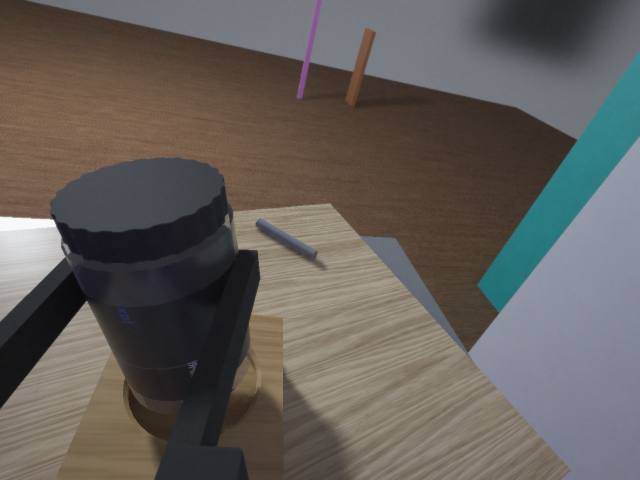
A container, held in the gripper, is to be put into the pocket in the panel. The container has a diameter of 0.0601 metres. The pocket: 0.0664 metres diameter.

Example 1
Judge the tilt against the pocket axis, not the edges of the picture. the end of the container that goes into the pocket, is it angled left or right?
right
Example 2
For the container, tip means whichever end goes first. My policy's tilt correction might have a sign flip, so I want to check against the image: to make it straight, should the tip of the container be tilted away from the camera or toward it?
The tip should be tilted away from the camera.
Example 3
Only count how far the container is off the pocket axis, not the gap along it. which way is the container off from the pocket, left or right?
left
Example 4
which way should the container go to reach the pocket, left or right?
right
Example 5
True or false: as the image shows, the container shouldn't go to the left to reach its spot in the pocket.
True
